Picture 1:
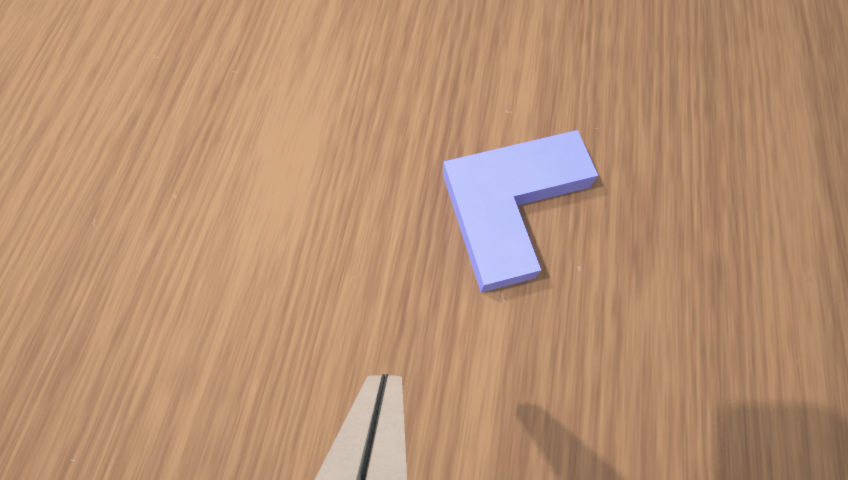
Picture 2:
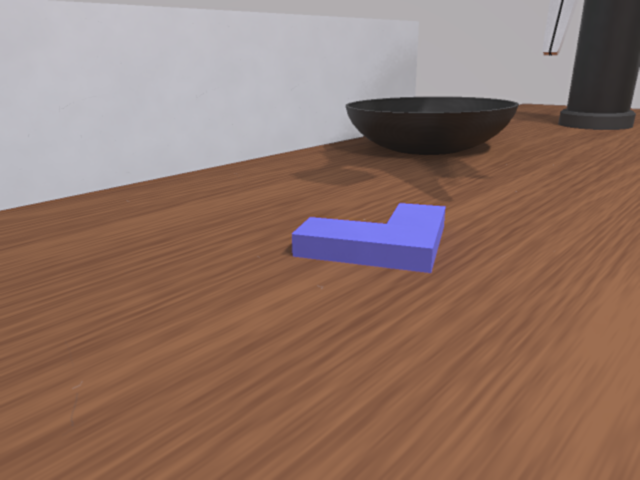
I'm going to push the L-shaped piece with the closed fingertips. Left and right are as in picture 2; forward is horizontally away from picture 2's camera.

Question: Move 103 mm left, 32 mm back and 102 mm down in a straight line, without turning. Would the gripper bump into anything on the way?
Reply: Yes.
